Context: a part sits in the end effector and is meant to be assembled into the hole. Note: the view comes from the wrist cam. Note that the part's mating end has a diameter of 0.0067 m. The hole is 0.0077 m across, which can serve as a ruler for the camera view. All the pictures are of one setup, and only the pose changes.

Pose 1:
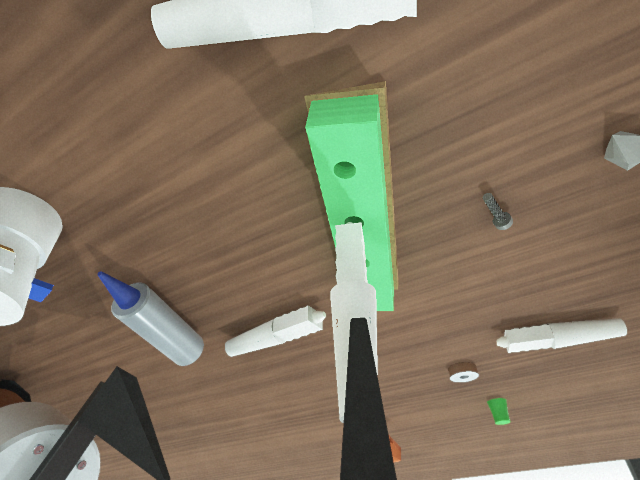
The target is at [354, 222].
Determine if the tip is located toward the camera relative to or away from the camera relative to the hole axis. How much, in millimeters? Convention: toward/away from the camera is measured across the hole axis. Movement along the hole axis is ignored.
Away, 1.0 mm

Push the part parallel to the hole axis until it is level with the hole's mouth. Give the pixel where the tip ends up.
[349, 224]

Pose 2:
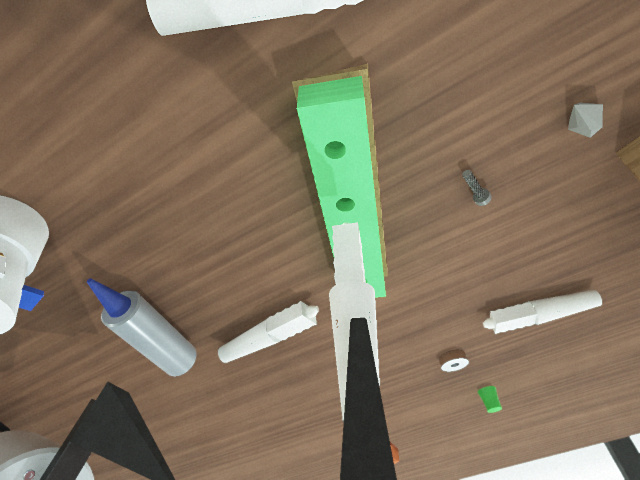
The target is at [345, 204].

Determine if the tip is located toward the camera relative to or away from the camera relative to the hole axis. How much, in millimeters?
Away, 1.8 mm

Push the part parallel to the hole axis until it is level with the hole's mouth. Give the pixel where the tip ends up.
[345, 208]

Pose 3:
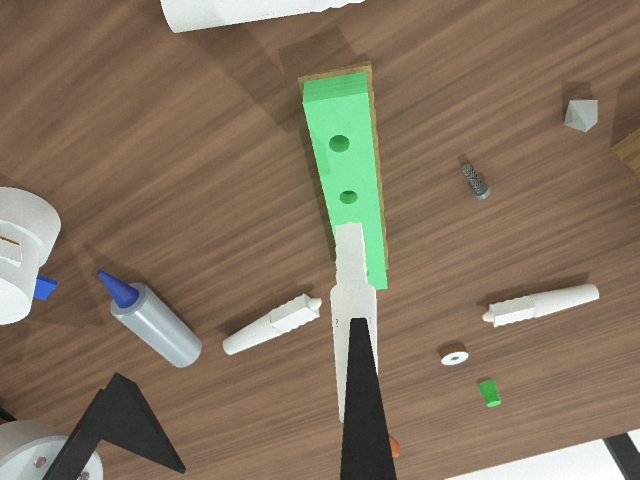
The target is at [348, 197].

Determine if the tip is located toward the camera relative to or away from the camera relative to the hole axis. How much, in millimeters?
0.0 mm

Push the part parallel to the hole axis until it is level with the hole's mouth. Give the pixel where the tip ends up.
[348, 197]

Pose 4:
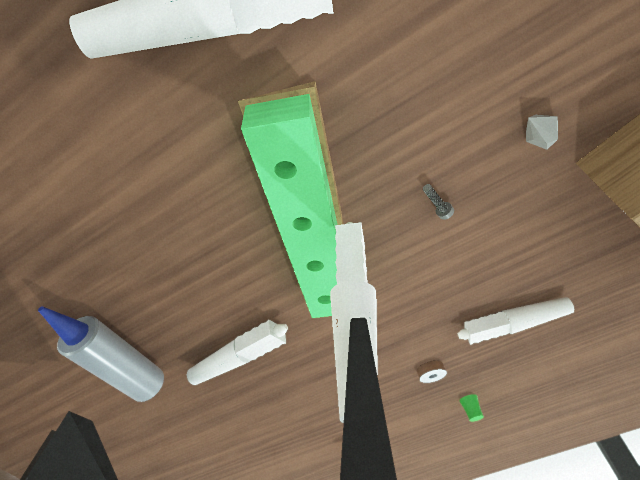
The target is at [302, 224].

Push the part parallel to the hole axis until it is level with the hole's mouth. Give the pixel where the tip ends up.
[349, 222]

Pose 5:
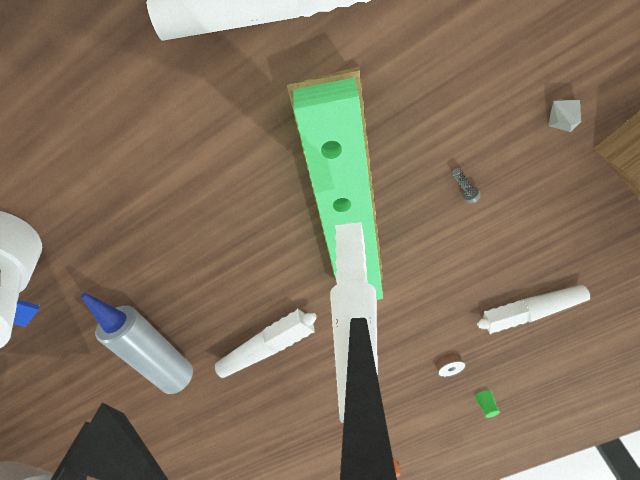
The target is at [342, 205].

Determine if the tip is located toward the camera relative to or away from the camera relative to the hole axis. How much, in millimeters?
Away, 0.4 mm

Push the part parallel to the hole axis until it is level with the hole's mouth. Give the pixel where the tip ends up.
[347, 205]
